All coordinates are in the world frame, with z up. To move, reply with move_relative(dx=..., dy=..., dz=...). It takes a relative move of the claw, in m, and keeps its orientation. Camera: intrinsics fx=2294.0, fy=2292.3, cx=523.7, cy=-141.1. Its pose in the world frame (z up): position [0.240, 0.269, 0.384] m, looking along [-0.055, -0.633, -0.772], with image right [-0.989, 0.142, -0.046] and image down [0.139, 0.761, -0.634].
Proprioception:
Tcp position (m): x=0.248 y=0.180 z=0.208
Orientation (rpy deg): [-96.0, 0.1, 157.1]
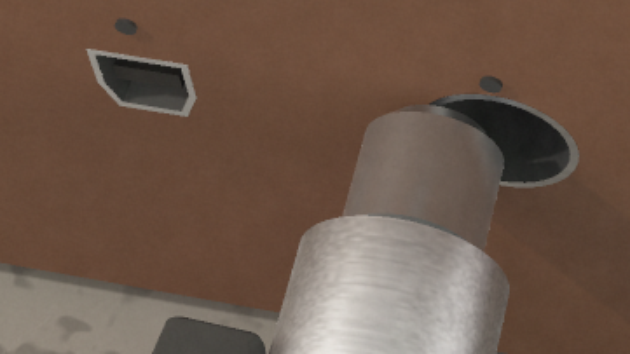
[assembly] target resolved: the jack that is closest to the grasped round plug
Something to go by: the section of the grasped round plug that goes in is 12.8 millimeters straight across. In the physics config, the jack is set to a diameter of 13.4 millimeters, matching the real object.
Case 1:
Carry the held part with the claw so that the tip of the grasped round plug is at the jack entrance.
move_relative(dx=-0.005, dy=0.002, dz=-0.001)
